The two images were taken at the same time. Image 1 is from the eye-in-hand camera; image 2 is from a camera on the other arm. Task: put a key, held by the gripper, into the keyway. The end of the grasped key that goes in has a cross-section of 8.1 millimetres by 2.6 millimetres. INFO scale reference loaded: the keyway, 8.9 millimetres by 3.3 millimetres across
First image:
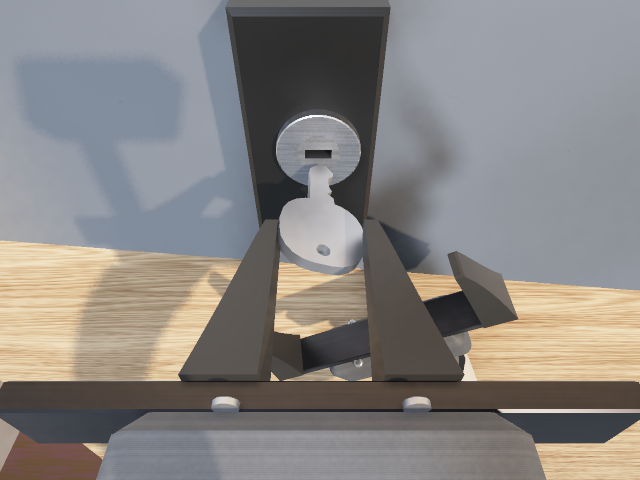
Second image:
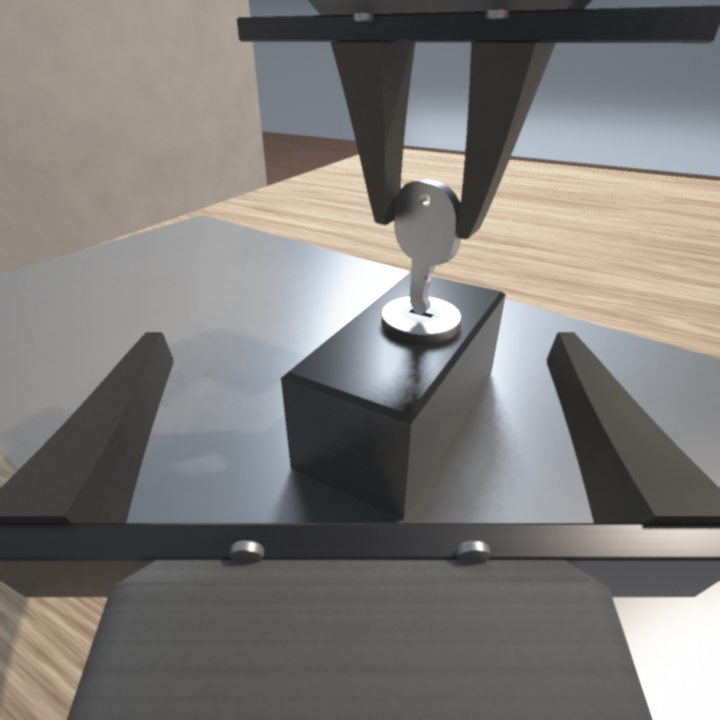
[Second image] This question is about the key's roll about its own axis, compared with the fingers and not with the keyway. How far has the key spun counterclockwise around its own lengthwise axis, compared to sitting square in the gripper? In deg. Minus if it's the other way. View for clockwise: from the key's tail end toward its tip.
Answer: -19
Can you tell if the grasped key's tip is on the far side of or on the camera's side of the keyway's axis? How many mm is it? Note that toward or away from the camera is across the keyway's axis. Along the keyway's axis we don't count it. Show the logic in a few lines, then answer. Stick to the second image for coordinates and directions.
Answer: The second image: tip at (419, 312), keyway at (421, 313)
The first image: tip at (321, 168), keyway at (318, 154)
Let g be the gap along the axis, d the offset away from the second image's camera, and s the offset to the right in the second image
s ≈ -0.5 mm
In the second image it looks 0.3 mm out along the axis: 0.89 g + 0.46 d = 0.3
In the first image it looks 4.6 mm out along the axis: 0.57 g - 0.76 d - 0.31 s = 4.6
Solving: g = 2.4 mm, d = -4.0 mm
Answer: Camera's side, 4.0 mm
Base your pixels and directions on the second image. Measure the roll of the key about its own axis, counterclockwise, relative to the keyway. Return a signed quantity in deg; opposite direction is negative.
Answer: -19
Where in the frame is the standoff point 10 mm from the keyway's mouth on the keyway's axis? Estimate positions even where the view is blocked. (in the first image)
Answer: (318, 172)
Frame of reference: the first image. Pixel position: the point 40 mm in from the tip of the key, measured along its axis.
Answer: (321, 258)
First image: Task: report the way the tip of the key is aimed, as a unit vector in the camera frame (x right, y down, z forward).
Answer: [0.00, -0.73, 0.69]
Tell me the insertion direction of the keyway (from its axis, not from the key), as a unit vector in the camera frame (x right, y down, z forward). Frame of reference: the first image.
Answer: [0.00, -0.73, 0.69]
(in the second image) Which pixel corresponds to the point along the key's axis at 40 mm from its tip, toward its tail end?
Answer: (428, 194)
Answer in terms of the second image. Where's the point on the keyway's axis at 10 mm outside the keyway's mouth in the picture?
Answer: (423, 287)
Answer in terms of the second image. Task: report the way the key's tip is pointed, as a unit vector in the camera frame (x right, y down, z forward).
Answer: [0.00, 0.84, 0.55]
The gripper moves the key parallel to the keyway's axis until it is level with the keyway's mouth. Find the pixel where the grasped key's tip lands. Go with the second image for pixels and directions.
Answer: (419, 318)
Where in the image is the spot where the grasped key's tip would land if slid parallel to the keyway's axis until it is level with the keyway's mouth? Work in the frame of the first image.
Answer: (321, 164)
